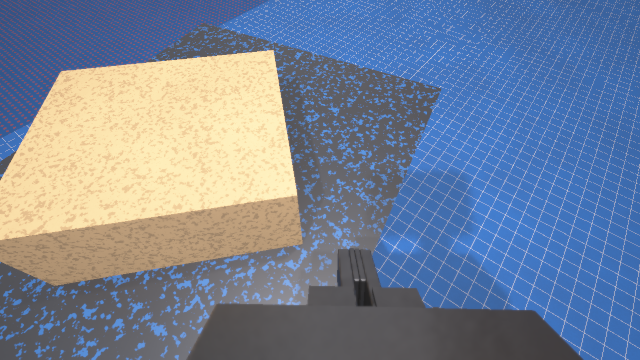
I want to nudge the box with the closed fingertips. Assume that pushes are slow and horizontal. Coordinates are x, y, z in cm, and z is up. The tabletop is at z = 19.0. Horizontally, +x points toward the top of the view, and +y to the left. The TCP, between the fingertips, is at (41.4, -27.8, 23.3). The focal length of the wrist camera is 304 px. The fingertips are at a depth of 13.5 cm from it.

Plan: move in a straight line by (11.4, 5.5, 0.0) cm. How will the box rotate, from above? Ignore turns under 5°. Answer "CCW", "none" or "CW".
CCW
